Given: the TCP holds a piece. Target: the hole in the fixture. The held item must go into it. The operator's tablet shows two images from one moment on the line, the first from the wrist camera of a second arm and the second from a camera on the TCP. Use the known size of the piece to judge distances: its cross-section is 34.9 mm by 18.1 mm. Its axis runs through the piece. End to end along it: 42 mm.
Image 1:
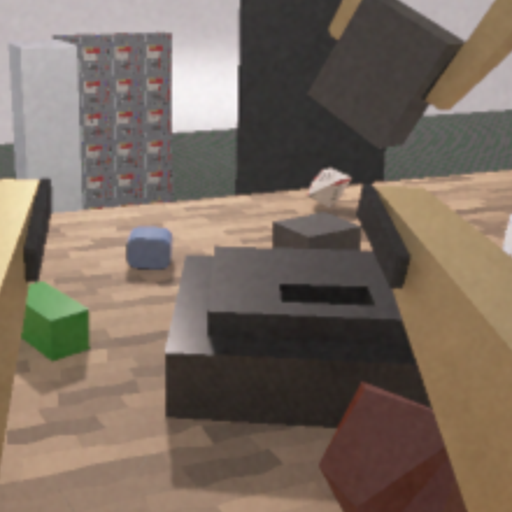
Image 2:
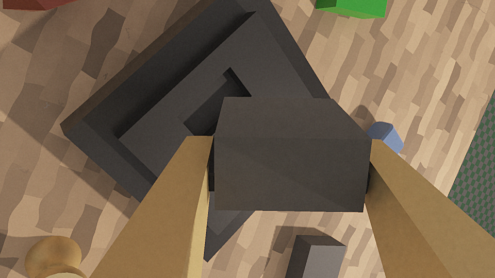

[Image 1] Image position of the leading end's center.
(354, 119)
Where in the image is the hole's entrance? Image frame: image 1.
(325, 294)
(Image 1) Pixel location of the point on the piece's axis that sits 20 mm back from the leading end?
(383, 72)
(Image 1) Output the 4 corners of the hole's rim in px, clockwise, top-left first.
(278, 283), (367, 286), (376, 306), (281, 302)
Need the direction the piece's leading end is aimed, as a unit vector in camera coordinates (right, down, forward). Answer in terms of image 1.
[-0.37, 0.78, 0.51]
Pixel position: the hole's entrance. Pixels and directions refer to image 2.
(216, 106)
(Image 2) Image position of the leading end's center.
(277, 124)
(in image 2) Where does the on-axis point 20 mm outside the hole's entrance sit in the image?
(233, 112)
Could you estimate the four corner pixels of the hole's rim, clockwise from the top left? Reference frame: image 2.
(177, 116), (230, 66), (252, 95), (202, 145)
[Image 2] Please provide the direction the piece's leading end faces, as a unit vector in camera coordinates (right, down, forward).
[0.00, -0.31, 0.95]
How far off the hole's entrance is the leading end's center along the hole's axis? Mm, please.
74.8 mm
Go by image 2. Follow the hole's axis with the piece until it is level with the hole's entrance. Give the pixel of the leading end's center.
(194, 97)
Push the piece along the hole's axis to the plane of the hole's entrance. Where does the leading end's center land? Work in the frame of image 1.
(343, 305)
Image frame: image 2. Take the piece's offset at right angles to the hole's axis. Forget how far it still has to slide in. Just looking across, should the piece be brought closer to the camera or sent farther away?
farther away
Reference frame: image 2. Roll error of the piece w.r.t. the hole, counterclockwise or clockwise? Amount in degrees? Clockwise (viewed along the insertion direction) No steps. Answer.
39° clockwise
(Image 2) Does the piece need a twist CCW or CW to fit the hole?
It needs a 39° twist CCW.
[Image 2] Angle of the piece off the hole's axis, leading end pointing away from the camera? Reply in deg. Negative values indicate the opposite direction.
25
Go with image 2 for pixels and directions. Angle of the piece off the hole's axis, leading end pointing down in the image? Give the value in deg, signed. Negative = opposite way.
-14
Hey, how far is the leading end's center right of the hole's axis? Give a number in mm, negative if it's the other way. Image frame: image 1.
7.1
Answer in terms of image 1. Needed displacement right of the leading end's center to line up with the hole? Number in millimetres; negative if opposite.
-7.1
